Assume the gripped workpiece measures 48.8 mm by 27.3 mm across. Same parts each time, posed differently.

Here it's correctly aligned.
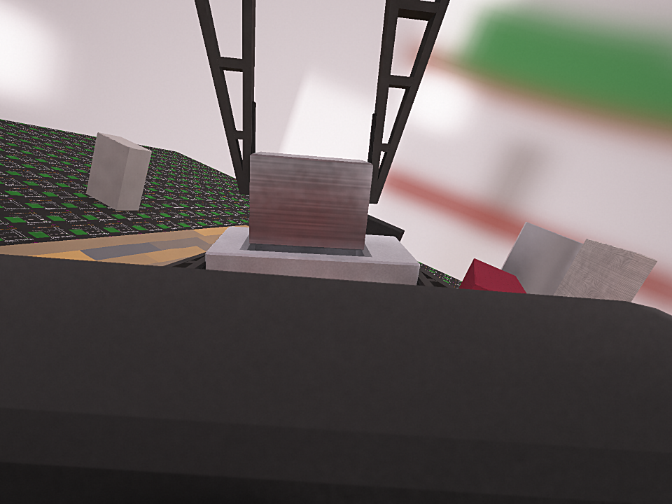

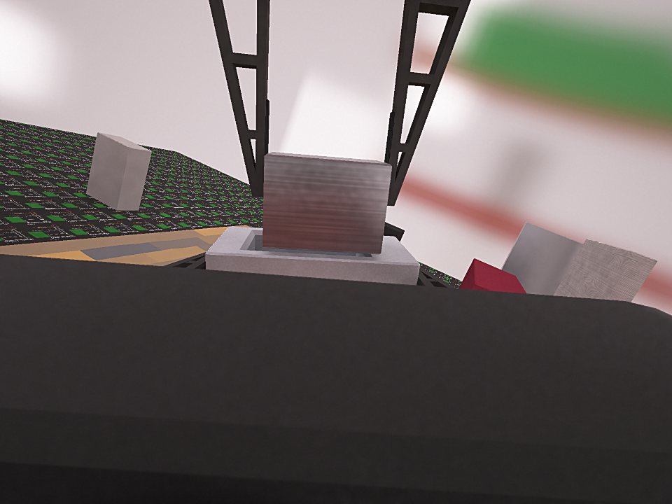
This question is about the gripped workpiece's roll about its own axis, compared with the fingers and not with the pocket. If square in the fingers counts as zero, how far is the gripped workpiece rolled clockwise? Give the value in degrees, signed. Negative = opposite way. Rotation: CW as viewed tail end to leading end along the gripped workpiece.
0

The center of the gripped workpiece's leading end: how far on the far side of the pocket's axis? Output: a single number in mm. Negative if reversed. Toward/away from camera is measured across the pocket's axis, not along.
-6.1

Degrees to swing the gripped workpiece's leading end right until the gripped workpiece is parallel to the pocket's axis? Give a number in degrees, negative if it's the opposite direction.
0

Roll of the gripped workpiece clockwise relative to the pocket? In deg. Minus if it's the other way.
0

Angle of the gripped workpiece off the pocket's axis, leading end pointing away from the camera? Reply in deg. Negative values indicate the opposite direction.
0

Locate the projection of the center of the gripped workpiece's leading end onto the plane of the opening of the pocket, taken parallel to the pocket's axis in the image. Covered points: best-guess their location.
x=320, y=247

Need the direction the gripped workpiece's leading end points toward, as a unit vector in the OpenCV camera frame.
[-0.08, 0.95, 0.30]

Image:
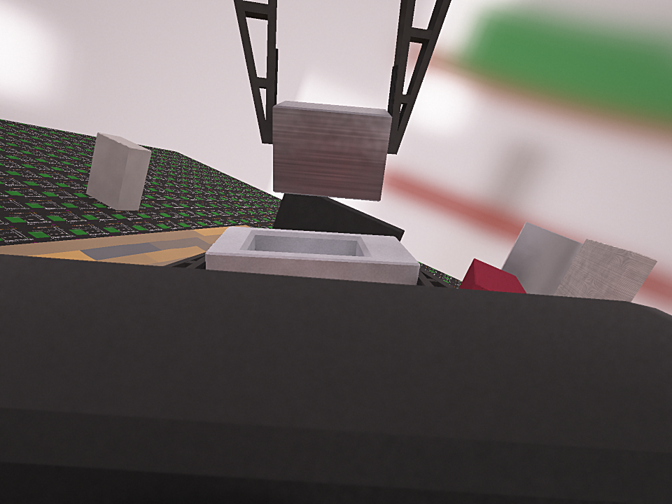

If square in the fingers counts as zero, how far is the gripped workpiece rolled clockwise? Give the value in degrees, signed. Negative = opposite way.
12

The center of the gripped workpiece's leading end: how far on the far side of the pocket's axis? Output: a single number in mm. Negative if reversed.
15.4

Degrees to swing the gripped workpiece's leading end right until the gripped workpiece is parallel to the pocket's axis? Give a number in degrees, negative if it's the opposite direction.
-1

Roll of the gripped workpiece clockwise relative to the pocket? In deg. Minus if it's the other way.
6

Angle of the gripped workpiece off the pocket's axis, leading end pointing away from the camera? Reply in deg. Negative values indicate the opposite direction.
10

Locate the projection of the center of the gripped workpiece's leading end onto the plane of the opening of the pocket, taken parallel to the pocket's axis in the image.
x=325, y=235

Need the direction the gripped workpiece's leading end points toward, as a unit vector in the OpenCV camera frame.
[-0.08, 0.89, 0.46]

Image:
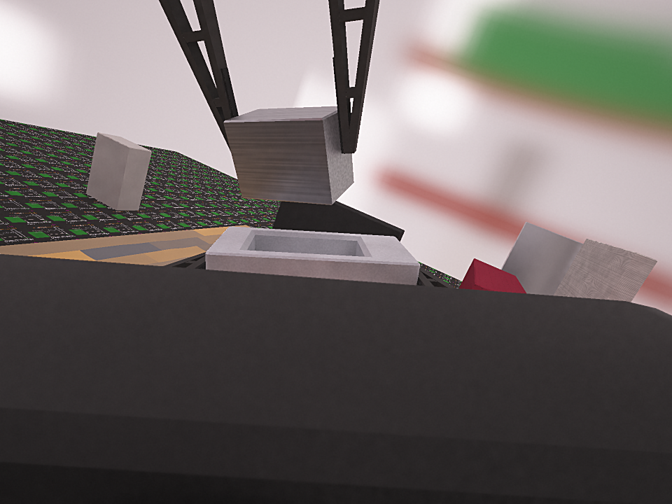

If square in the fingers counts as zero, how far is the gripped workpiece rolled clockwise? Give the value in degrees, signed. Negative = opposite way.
7

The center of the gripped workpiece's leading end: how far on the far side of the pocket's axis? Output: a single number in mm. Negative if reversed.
19.4

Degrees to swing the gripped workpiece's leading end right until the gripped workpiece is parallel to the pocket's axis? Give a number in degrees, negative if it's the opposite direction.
-11

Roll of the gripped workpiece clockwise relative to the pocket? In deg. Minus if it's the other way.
28

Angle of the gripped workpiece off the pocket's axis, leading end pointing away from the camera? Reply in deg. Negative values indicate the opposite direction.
13

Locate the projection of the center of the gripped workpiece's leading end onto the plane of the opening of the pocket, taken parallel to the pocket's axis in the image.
x=296, y=231

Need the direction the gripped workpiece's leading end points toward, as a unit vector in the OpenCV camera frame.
[0.10, 0.85, 0.51]

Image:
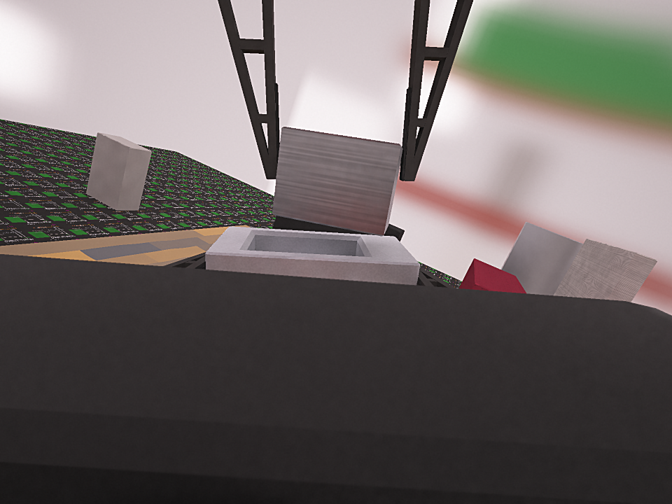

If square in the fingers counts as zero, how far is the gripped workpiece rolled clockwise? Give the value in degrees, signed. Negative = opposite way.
17

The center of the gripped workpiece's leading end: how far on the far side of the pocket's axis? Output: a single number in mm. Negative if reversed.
0.4

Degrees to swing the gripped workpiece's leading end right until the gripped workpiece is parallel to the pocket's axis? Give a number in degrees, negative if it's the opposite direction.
4

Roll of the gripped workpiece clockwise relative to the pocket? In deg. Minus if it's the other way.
17

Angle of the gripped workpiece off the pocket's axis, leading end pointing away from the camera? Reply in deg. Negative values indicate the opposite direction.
-2

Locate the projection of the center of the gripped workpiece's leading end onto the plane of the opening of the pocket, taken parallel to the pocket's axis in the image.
x=331, y=243

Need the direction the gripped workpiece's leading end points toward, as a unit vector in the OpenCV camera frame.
[-0.15, 0.95, 0.26]

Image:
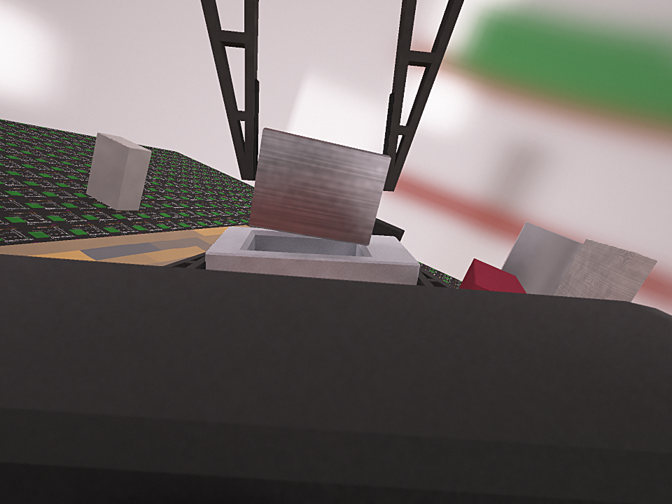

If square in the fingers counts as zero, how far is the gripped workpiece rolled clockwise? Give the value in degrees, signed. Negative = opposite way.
-6

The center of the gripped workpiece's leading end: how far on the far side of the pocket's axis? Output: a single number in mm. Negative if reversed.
-8.3

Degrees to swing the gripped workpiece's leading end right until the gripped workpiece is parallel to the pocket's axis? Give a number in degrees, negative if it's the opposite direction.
8

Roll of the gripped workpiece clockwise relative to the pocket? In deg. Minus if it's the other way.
-5

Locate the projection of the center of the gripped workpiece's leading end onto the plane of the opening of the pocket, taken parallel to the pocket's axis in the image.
x=306, y=247

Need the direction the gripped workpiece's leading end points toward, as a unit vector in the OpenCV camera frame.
[-0.21, 0.93, 0.29]

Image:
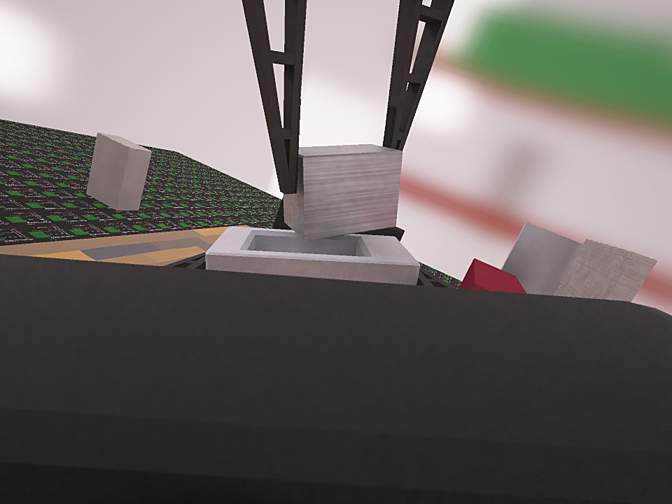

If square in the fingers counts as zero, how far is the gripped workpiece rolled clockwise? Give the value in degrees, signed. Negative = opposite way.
9

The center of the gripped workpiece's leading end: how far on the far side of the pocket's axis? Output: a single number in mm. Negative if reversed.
14.7

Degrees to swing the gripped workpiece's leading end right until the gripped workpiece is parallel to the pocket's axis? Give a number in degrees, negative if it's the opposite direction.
-4

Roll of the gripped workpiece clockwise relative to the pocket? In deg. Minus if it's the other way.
-22

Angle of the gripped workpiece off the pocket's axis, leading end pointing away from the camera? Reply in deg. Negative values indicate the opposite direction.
6

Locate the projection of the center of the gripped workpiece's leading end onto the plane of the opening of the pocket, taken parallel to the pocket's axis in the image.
x=338, y=236

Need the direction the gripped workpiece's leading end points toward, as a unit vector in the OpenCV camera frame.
[-0.02, 0.91, 0.40]
